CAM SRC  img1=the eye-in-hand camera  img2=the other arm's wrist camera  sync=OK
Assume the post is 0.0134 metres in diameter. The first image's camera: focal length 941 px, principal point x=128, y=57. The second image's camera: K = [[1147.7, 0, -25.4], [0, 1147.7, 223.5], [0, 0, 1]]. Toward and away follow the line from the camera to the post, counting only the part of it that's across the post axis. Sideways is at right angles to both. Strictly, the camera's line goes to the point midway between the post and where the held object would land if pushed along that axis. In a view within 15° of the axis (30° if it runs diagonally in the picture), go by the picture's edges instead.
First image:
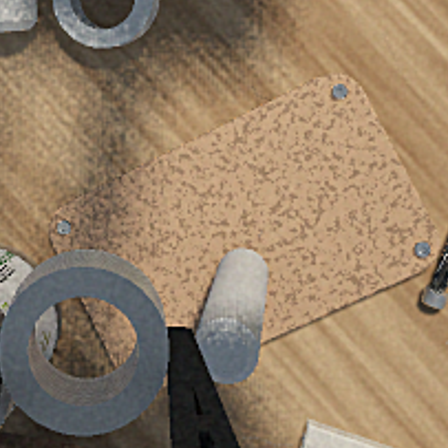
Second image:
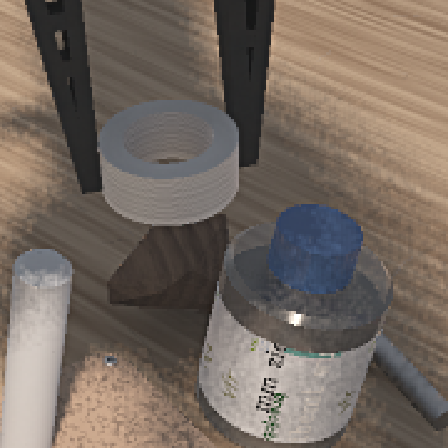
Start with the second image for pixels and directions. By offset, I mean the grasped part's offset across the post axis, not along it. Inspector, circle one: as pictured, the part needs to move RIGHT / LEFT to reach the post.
Left

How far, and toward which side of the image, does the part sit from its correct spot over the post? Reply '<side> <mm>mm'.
right 24.1mm

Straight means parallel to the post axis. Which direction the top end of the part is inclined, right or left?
It is inclined to the left.

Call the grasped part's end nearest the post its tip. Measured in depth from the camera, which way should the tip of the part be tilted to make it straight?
Toward the camera

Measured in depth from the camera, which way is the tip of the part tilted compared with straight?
Away from the camera

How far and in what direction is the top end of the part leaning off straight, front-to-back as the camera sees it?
2° toward the camera

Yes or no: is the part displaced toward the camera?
Yes

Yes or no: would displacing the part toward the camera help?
No

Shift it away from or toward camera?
Away
